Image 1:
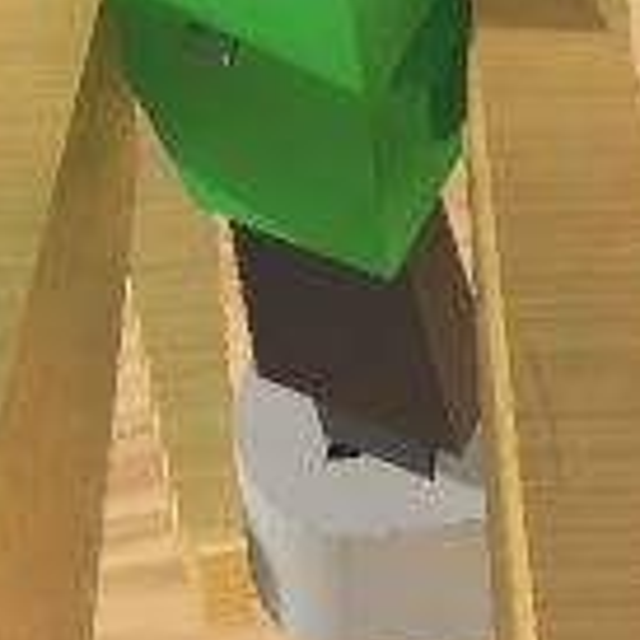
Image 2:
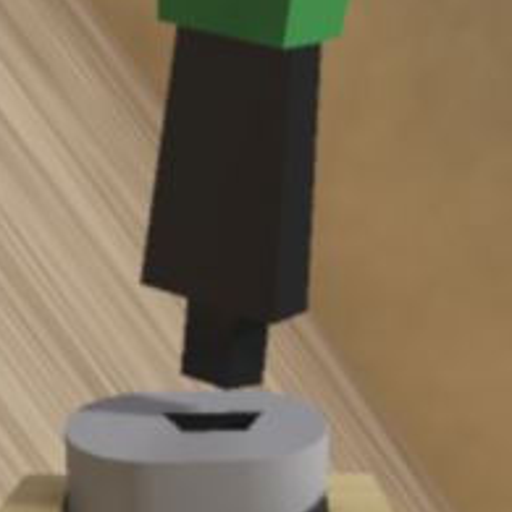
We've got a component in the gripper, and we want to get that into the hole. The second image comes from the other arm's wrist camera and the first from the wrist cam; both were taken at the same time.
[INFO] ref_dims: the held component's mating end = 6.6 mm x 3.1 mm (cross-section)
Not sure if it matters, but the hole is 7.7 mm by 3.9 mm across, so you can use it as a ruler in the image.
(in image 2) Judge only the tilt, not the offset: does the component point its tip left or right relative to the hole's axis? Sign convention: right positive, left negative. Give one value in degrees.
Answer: -5.9

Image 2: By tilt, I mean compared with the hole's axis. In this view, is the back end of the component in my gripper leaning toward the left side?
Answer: No

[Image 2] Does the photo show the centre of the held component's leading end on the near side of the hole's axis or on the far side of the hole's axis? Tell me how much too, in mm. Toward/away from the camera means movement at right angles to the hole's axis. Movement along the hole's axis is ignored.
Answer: 2.4 mm to the far side

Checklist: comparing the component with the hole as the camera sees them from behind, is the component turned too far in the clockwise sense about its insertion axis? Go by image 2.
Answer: Yes

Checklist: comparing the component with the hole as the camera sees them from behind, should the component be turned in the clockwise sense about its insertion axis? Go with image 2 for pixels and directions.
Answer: No
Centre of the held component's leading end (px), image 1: (392, 437)
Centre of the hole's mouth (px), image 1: (389, 420)
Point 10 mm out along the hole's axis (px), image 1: (386, 326)
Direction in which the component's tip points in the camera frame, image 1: [0.13, 0.55, 0.83]
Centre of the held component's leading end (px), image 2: (215, 378)
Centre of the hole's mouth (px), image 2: (213, 421)
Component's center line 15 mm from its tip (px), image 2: (234, 182)
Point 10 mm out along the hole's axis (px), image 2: (212, 293)
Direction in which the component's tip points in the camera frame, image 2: [-0.10, 0.90, 0.43]
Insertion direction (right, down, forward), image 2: [0.00, 0.90, 0.44]
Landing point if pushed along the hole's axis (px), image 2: (215, 409)
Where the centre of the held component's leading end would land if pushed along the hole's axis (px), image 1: (392, 459)

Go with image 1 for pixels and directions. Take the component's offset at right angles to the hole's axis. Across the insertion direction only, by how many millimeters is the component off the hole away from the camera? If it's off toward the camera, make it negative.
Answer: -2.4 mm

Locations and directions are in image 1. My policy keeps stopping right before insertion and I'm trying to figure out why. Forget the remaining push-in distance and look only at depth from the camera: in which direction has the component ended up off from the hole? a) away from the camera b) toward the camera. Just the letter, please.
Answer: b
